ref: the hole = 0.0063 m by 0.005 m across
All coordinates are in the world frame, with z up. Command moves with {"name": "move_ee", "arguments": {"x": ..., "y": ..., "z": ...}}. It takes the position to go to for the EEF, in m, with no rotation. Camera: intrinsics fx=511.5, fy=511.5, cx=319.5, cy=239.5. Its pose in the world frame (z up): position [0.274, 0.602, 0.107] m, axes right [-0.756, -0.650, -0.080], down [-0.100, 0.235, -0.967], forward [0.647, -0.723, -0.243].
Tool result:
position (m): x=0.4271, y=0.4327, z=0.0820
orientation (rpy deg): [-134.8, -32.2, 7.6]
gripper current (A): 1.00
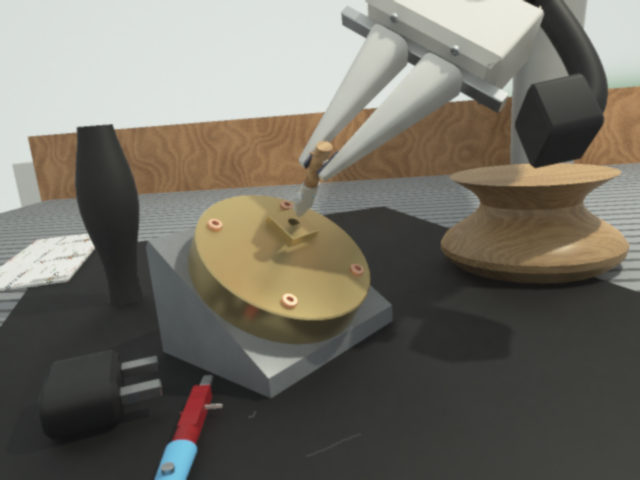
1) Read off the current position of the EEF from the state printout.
x=0.4271, y=0.4327, z=0.0820

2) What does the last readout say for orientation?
[-134.8, -32.2, 7.6]

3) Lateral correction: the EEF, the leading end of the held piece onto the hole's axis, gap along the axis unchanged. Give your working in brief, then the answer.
Now at x=0.4271, y=0.4327, z=0.0820
Move by x=-0.0005, y=0.0030, z=-0.0003
x: 0.4271 - 0.0005 = 0.4266
y: 0.4327 + 0.0030 = 0.4357
z: 0.0820 - 0.0003 = 0.0817
Answer: {"name": "move_ee", "arguments": {"x": 0.4266, "y": 0.4357, "z": 0.0817}}

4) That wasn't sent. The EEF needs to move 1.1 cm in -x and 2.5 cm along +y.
{"name": "move_ee", "arguments": {"x": 0.4161, "y": 0.4577, "z": 0.0820}}
